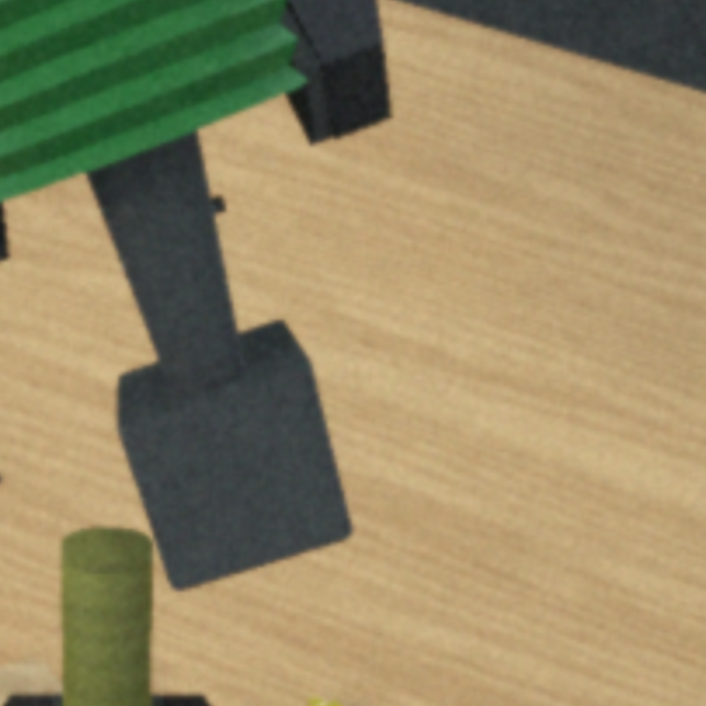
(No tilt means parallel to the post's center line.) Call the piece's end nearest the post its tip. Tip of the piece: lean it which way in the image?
Left
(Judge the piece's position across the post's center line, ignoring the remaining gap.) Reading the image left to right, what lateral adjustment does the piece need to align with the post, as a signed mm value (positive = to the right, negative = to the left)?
-12.0 mm
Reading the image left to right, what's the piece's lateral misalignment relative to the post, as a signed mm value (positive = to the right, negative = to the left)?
+12.0 mm
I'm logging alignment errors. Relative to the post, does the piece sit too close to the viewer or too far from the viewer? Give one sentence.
It sits too close to the viewer.
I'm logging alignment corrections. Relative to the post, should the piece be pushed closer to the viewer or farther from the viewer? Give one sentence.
It should be pushed farther from the viewer.
